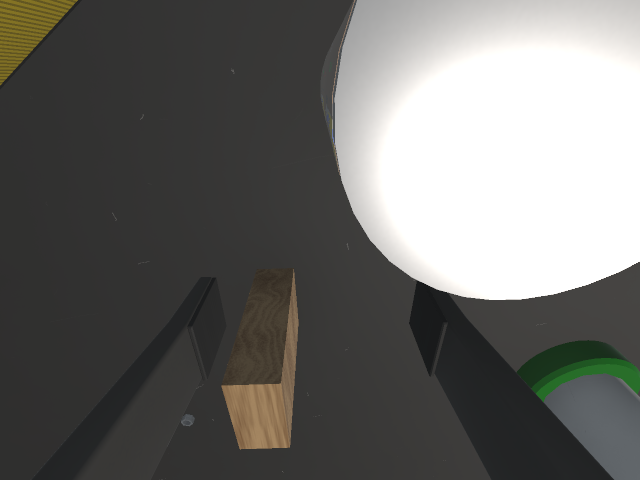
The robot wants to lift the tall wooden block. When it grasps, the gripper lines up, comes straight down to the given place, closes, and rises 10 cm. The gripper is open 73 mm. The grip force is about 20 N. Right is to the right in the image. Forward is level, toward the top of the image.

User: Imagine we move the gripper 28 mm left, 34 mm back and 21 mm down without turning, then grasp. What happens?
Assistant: It's held firmly, and lifts cleanly.

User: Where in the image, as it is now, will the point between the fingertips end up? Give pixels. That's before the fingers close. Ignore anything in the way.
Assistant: [260, 326]

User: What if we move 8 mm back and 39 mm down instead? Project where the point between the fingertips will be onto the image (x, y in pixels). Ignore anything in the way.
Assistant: [317, 262]

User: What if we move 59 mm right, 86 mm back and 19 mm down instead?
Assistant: [420, 393]

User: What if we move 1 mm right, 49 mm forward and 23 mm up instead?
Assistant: [320, 203]

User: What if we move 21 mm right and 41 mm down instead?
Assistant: [359, 246]

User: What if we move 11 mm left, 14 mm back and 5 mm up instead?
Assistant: [289, 336]

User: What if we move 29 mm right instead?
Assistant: [392, 300]
